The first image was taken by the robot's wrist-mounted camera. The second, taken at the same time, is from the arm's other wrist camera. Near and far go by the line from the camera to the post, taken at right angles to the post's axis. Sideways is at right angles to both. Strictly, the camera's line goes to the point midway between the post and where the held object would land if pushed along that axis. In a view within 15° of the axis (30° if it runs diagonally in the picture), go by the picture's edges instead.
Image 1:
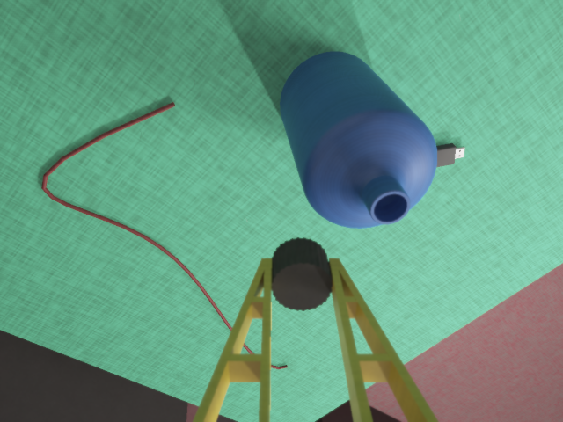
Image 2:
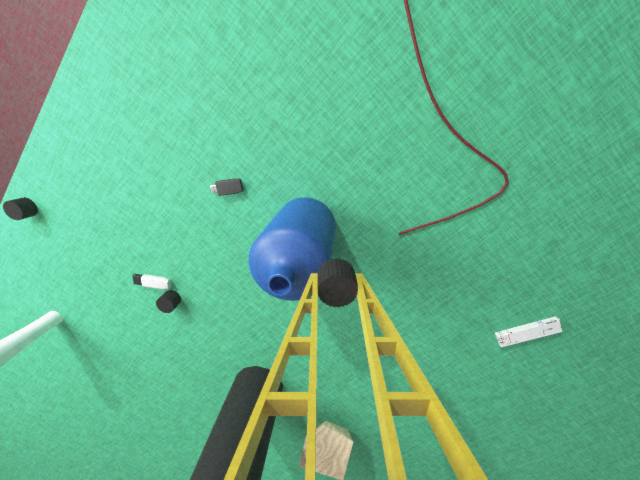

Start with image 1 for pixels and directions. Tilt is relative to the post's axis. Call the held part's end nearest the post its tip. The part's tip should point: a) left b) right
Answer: a
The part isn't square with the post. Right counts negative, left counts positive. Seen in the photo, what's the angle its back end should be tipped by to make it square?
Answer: -3°
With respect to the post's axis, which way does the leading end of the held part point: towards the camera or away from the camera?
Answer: Away
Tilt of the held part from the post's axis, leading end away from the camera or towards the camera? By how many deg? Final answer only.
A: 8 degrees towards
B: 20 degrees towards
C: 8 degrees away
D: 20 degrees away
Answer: C
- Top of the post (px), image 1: (390, 208)
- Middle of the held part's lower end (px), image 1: (299, 261)
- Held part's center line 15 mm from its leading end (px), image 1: (301, 286)
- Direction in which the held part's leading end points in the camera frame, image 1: [0.00, -0.48, 0.88]
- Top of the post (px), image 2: (279, 285)
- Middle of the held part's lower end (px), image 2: (336, 274)
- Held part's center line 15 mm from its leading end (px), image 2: (337, 290)
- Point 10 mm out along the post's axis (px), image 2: (275, 294)
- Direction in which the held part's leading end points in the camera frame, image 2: [0.00, -0.48, 0.88]
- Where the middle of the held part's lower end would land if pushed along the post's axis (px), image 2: (336, 266)
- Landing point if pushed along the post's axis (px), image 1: (296, 245)
